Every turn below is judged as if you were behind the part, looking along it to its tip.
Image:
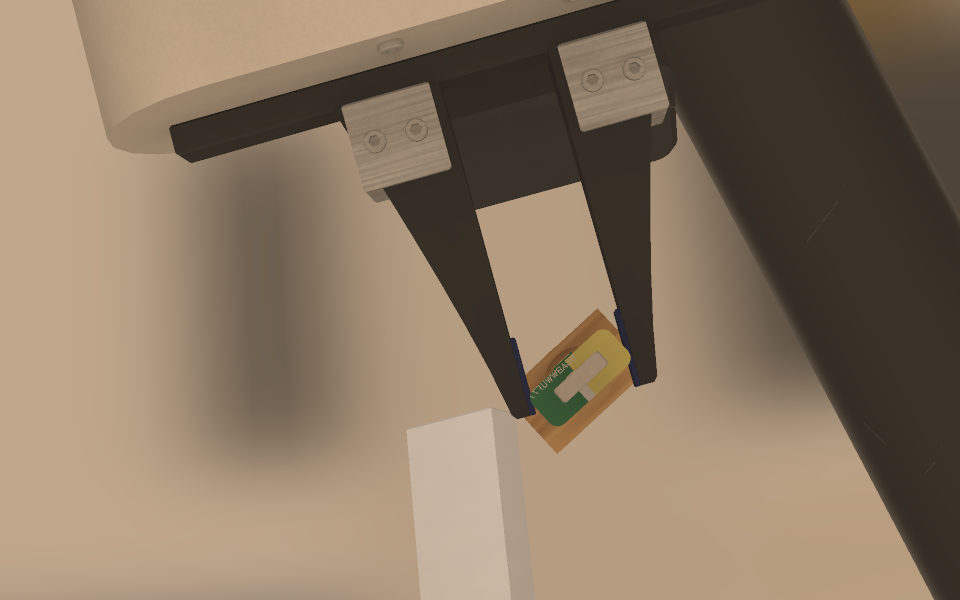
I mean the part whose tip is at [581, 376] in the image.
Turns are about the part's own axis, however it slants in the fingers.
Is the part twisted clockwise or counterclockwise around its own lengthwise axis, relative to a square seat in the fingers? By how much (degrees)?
clockwise, 27°

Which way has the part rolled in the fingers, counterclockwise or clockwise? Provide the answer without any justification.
clockwise
